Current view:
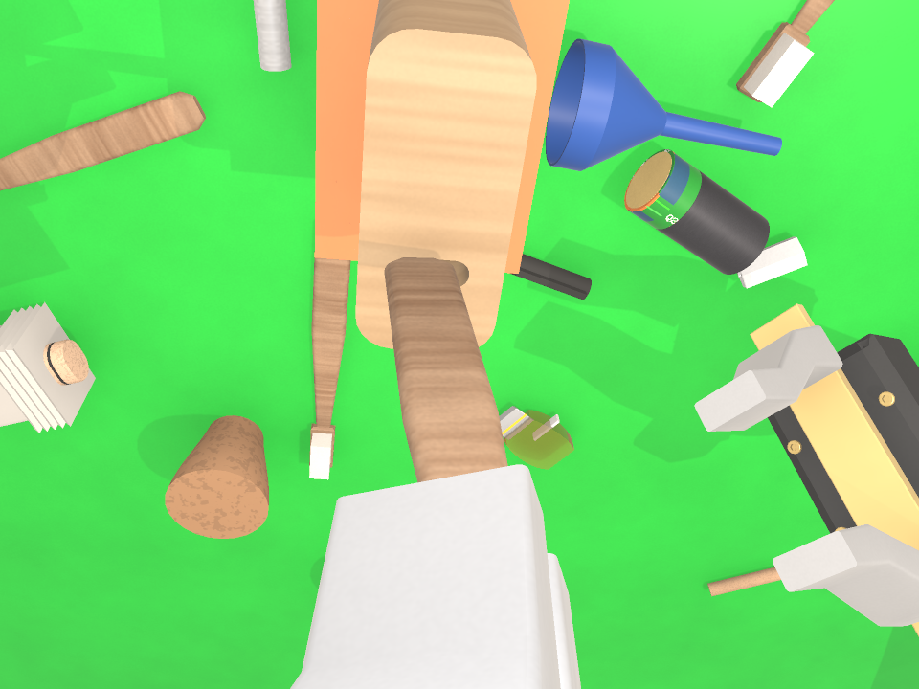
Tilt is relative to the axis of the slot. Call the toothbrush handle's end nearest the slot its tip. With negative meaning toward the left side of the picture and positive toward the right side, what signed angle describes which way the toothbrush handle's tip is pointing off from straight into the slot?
-5°
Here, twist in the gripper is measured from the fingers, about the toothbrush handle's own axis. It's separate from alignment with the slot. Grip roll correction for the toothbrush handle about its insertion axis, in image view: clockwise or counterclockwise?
counterclockwise
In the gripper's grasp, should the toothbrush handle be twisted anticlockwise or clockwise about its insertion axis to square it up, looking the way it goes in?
Anticlockwise
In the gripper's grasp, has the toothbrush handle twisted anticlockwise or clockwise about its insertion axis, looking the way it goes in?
Clockwise
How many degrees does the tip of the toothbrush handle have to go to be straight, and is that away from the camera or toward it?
6°, toward the camera
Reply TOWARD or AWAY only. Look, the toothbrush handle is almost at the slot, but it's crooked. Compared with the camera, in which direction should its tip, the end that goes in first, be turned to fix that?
TOWARD
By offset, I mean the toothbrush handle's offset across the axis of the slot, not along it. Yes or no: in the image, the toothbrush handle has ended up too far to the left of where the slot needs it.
Yes
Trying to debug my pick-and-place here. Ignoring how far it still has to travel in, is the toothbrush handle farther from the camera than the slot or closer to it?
Closer
